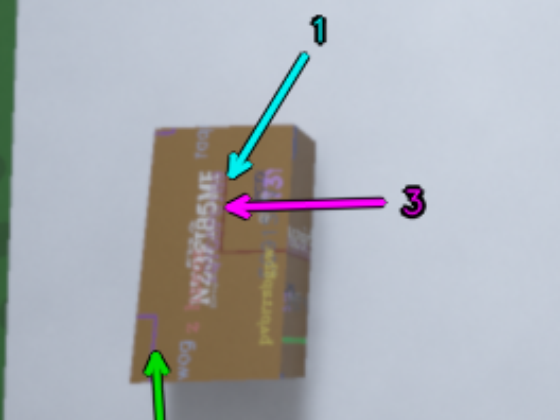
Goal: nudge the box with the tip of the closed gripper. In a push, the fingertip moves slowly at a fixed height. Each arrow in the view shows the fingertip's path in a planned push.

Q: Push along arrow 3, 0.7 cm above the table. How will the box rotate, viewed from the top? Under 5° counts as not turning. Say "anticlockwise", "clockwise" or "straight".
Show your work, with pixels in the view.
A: The push goes from (382, 202) to (229, 207).
In the view, it goes mostly left.
The center of mass is at (230, 253). Projected to the push's height, it's at (236, 255).
The push's line passes above the center of mass.
Pushing left, above the center of mass, turns it counterclockwise.
Answer: anticlockwise
